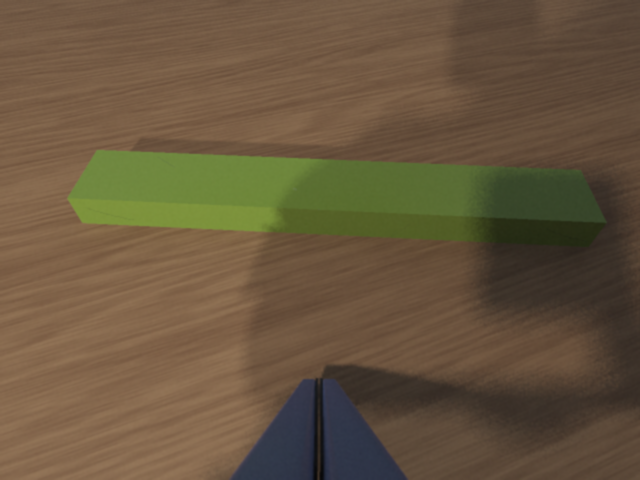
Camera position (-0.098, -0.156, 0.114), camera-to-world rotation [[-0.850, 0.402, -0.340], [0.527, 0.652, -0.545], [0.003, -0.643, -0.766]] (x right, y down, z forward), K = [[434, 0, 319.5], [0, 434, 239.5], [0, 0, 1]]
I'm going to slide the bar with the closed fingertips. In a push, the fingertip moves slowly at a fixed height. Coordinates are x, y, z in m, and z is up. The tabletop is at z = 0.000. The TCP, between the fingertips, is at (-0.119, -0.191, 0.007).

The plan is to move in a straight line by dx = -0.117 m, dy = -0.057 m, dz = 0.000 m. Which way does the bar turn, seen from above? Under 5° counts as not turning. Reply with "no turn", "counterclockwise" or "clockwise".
counterclockwise
